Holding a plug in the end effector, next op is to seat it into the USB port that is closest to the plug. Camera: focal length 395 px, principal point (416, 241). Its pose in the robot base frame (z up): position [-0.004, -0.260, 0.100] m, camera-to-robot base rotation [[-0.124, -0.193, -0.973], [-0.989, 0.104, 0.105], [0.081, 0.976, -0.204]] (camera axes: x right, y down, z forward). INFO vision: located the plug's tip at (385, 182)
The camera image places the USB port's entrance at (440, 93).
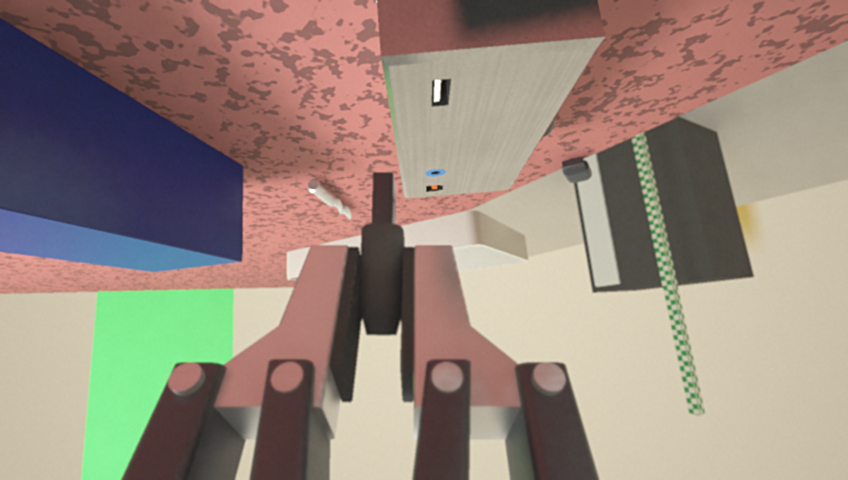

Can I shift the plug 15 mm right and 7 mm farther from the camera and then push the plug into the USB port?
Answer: Not yet. Tilt the plug's rear end 4.5° right and 2.9° farther from the camera, pivoting on its leading end. Then make that move, and slide it straight in.
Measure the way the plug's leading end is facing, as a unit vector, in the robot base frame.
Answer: [-0.06, -0.07, -1.00]
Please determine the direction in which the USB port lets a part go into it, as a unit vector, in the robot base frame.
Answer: [0.00, 0.00, -1.00]
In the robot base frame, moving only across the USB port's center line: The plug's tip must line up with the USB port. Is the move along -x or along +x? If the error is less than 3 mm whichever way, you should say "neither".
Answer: -x
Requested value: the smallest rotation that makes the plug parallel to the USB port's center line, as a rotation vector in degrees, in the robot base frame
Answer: [4, -3, 0]
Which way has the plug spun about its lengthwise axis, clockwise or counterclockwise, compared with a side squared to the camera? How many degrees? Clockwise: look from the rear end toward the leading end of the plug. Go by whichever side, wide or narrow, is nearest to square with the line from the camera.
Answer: Counterclockwise, 4.9°
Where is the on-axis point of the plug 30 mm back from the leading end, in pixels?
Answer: (382, 314)
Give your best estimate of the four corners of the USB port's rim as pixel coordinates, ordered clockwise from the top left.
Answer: (432, 80), (451, 78), (448, 105), (431, 106)
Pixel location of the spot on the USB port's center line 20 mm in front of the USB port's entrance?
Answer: (448, 165)
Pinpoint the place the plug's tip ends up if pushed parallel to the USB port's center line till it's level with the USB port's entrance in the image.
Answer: (378, 83)
